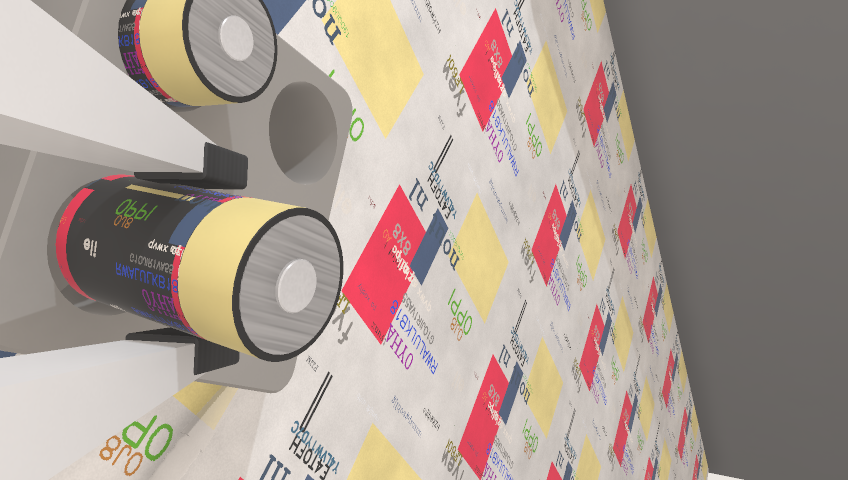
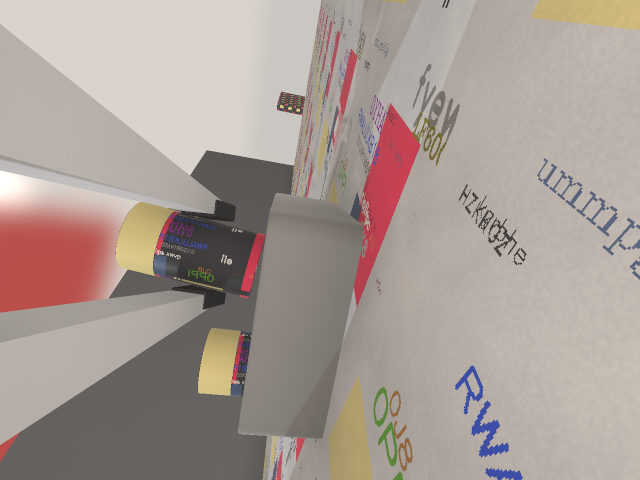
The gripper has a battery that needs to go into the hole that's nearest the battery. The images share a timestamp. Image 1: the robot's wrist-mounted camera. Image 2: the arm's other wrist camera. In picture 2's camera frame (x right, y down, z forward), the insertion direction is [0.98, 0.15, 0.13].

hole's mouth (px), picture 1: (114, 246)
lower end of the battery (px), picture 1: (118, 238)
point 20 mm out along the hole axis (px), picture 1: (166, 250)
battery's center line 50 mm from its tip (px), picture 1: (257, 275)
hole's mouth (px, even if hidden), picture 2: (263, 262)
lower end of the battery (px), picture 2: (258, 266)
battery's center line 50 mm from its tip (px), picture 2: (157, 240)
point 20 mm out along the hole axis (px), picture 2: (223, 257)
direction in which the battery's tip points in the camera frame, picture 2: [0.95, 0.26, 0.14]
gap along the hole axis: 2.3 mm
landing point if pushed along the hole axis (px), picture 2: (262, 267)
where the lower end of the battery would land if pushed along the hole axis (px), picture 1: (112, 238)
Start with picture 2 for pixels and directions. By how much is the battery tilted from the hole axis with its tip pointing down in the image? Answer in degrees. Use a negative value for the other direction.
+6.8
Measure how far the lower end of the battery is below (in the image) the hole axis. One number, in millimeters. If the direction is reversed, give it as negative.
+2.2
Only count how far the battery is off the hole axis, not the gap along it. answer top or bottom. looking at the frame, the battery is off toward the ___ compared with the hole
bottom
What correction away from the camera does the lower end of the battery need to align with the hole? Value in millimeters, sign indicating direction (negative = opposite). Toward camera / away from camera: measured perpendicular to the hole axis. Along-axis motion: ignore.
+0.6
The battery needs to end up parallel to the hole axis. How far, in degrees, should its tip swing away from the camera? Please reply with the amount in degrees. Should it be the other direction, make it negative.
-1.2
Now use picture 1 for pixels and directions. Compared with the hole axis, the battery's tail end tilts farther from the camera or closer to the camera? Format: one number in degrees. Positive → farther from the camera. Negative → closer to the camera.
-0.7
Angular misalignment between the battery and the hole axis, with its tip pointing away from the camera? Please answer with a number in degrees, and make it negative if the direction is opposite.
+0.7
